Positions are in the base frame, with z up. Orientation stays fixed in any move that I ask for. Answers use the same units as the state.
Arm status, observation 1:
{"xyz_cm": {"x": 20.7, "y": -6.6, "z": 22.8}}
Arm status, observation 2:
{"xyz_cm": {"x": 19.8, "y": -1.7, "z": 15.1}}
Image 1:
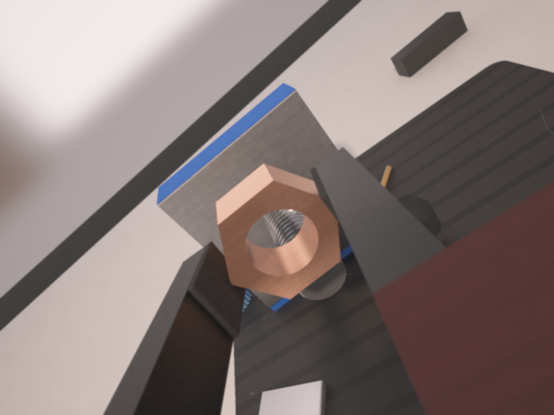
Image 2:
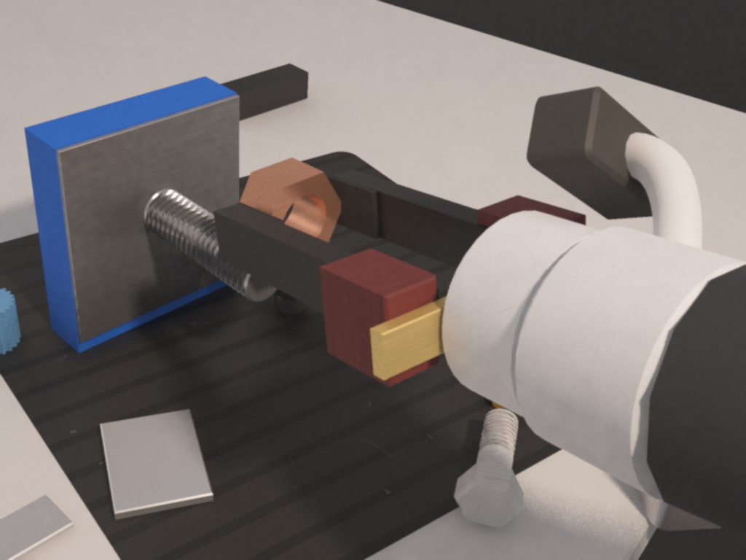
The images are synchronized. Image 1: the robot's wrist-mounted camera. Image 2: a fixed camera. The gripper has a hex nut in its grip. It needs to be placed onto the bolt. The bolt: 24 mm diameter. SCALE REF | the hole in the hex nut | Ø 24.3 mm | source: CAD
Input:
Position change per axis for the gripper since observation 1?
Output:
{"x": -0.9, "y": 4.9, "z": -7.7}
